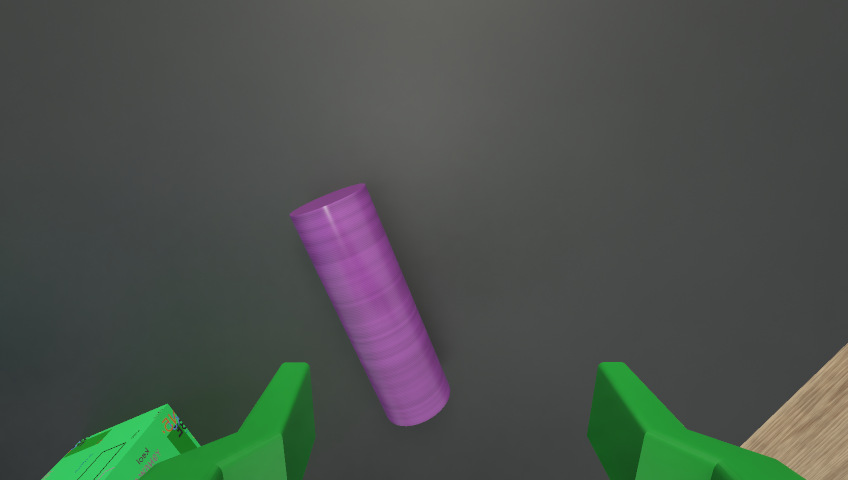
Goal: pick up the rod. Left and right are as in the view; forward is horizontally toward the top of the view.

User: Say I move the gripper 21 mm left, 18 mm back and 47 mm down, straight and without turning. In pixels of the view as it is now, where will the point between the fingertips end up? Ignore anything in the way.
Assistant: [383, 357]

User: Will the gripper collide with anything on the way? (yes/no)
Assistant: no

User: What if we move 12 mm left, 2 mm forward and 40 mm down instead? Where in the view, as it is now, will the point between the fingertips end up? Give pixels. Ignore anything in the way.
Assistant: [407, 317]

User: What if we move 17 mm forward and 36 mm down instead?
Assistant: [444, 283]

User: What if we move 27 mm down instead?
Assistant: [446, 344]

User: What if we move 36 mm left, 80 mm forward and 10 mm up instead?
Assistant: [251, 46]

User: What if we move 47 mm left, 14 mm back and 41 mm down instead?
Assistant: [308, 359]

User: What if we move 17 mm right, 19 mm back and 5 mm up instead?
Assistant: [519, 478]
